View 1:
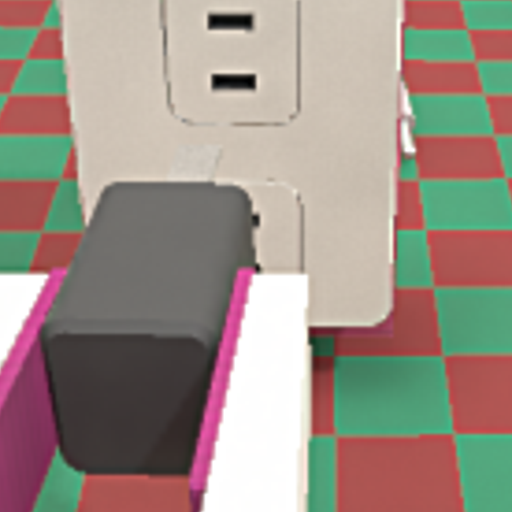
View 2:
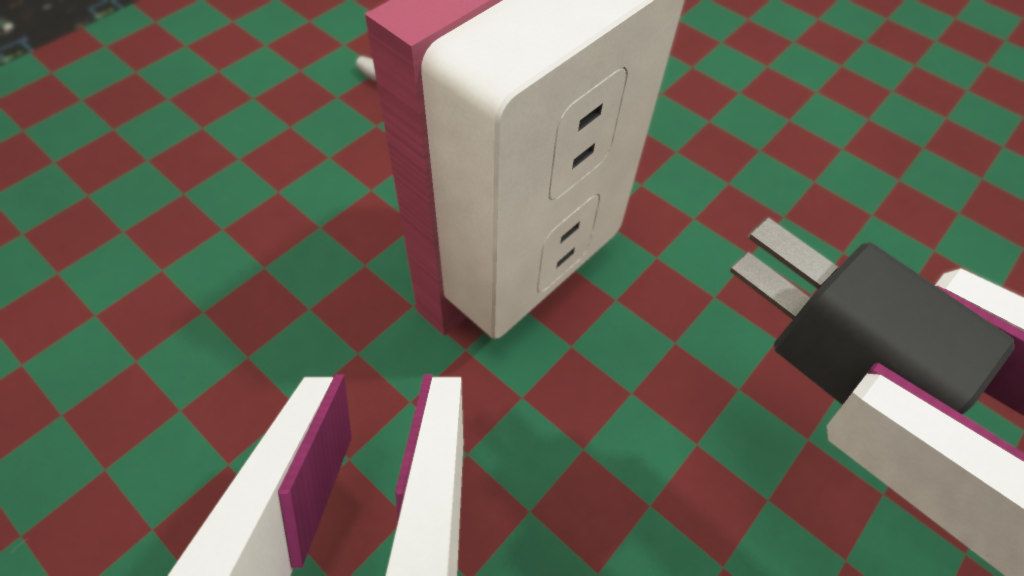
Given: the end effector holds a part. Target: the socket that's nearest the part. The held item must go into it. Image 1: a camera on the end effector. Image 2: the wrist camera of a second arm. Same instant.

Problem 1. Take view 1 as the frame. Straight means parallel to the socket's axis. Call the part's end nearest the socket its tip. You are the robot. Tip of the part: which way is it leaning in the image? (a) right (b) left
a

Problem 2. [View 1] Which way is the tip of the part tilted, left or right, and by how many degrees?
Right, 3 degrees
